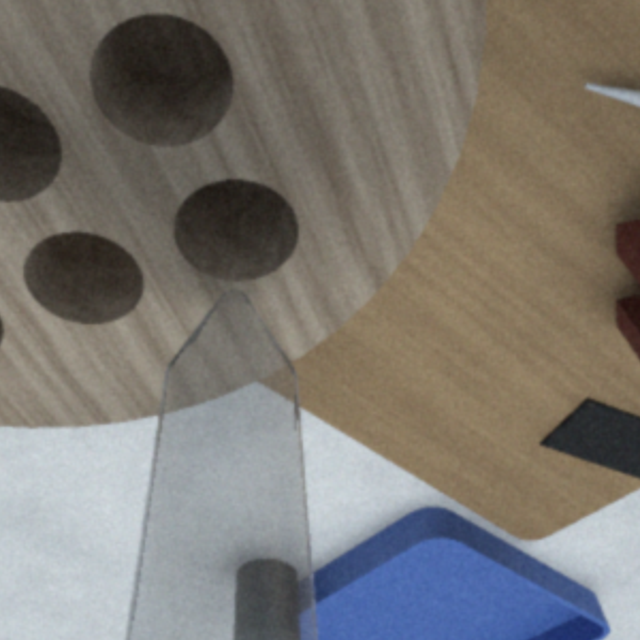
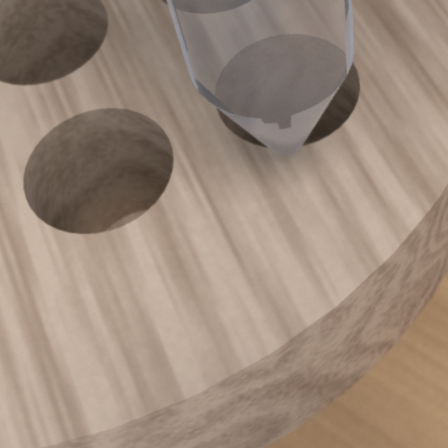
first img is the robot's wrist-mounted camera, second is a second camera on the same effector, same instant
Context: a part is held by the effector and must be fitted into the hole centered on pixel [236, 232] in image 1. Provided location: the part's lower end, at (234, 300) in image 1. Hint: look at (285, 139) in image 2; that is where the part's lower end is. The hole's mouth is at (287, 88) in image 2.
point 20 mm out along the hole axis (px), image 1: (232, 296)
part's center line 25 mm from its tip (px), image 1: (230, 394)
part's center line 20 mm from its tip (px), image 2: (272, 62)
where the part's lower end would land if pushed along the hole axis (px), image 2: (288, 155)
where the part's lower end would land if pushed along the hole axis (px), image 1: (234, 286)

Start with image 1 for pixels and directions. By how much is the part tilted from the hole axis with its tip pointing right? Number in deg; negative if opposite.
-0.8

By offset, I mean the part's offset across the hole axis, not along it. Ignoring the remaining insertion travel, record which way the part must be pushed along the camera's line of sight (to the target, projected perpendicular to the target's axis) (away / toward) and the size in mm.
Toward, 15 mm

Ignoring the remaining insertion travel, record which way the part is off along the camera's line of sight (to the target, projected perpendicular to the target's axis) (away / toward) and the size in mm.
Away, 15 mm
